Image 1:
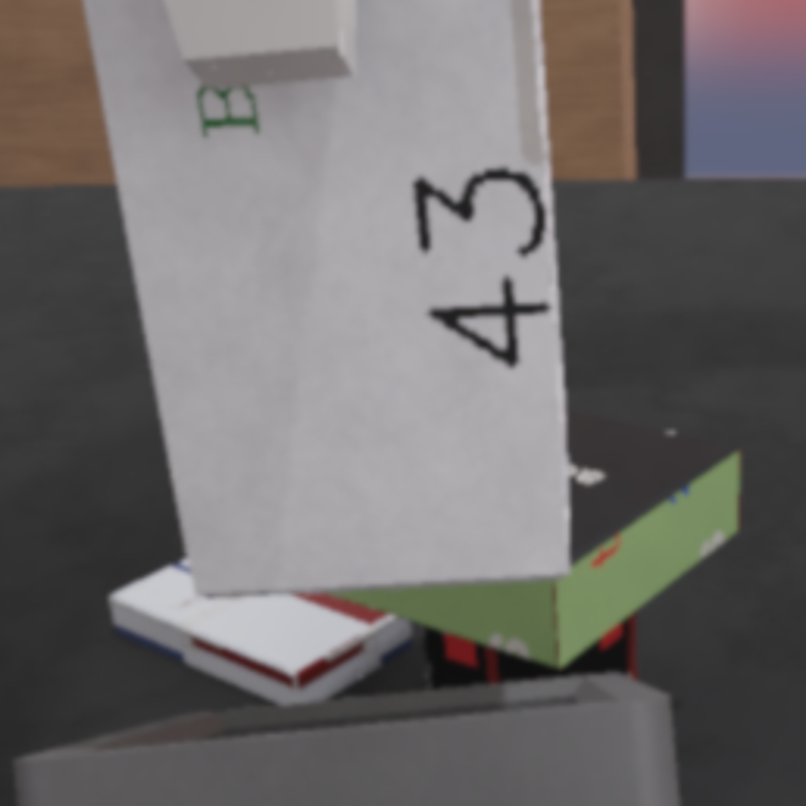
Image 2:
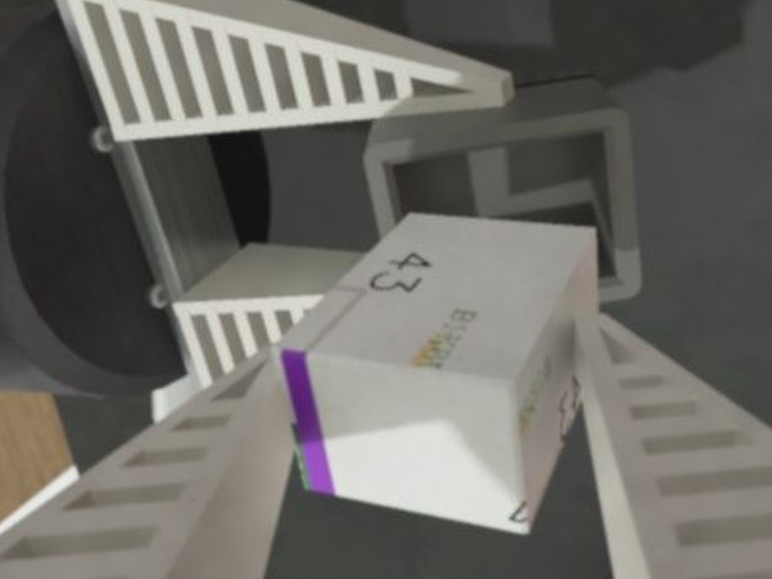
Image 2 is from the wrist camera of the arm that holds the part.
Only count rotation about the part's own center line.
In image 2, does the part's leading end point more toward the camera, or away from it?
Away
